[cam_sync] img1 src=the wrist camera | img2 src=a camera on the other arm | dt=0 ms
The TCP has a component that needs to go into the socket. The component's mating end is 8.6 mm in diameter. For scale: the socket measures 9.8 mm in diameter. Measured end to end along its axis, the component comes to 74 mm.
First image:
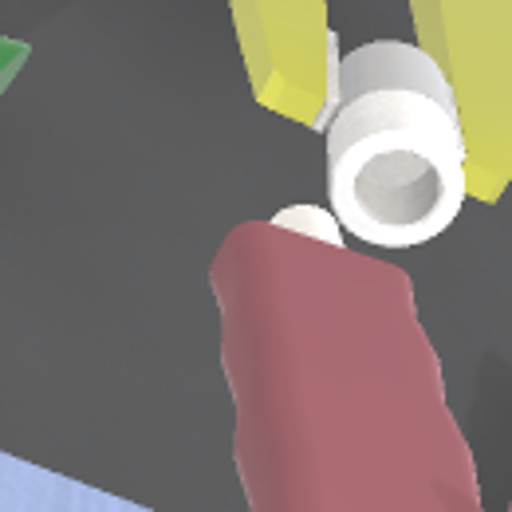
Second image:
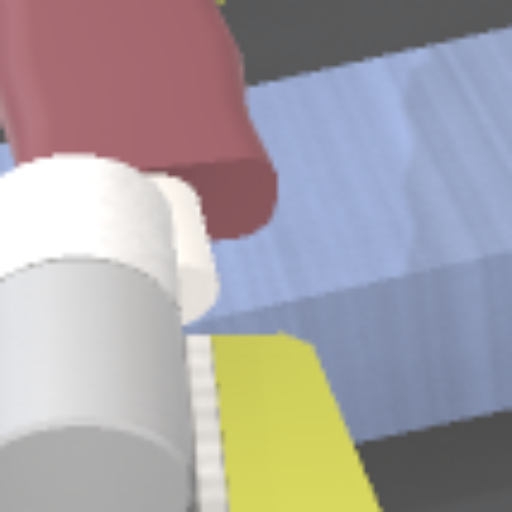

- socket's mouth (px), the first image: x=396, y=191
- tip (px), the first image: x=300, y=235
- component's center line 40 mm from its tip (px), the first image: x=359, y=473
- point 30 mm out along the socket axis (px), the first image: x=414, y=355
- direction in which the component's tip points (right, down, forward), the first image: [-0.16, -0.52, 0.84]
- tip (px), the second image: x=167, y=298
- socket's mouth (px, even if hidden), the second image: x=73, y=223
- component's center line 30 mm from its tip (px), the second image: x=109, y=39
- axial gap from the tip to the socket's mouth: 0.7 mm
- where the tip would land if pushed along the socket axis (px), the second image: x=167, y=305
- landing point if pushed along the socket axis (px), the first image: x=300, y=232
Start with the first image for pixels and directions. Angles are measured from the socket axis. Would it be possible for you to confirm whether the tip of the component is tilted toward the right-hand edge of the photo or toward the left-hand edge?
It is tilted toward the left-hand edge.
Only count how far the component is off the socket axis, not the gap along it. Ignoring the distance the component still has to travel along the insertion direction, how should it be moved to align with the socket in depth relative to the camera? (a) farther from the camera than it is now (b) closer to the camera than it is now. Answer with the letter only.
b
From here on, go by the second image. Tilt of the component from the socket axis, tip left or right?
right
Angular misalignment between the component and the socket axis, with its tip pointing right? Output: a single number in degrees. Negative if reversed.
7
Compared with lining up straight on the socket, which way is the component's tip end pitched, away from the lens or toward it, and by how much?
Away from the lens, 4°
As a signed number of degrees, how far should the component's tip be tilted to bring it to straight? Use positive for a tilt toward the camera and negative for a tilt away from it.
+4°
